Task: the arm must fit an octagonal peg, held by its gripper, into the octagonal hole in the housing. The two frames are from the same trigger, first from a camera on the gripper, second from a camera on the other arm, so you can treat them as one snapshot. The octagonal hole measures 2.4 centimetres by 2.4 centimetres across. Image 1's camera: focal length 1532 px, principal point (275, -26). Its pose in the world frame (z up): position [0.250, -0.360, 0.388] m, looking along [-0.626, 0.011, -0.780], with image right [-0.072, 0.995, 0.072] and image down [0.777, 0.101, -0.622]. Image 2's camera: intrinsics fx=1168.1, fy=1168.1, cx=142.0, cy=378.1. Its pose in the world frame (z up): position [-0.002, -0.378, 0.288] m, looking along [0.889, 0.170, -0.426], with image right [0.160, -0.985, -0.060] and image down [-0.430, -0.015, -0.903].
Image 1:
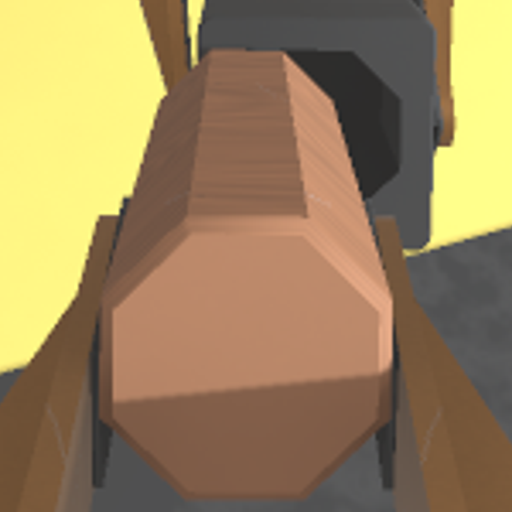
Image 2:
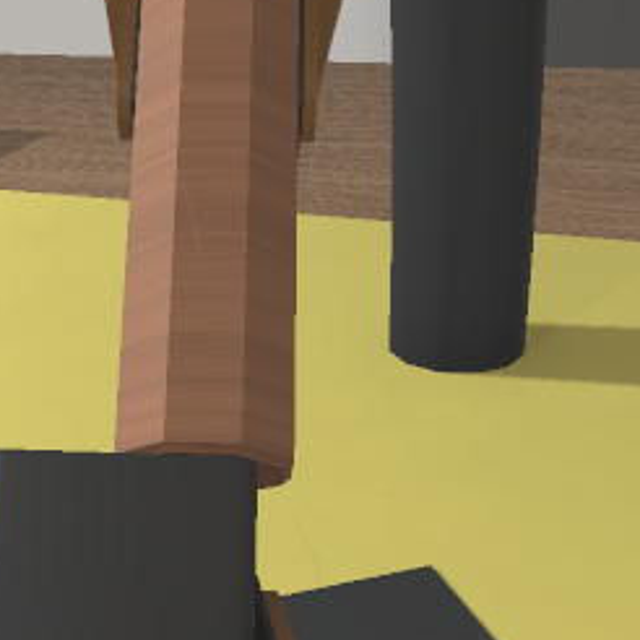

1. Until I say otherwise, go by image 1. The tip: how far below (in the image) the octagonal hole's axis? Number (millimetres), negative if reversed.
-1
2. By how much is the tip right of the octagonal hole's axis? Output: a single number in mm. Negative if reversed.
-10
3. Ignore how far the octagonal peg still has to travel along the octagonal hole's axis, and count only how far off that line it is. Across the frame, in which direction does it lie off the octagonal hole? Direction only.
left
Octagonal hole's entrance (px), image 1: (315, 134)
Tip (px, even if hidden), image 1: (245, 133)
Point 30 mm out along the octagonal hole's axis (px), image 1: (325, 188)
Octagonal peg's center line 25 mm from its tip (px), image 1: (245, 175)
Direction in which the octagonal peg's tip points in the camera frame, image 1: [-0.02, -0.10, 0.99]
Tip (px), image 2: (204, 474)
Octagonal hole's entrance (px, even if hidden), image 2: (131, 485)
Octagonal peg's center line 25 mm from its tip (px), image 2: (210, 303)
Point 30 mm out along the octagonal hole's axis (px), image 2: (143, 282)
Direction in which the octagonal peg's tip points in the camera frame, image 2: [-0.05, 0.95, -0.32]
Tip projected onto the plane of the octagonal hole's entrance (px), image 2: (203, 487)
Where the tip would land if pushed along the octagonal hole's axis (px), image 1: (245, 130)
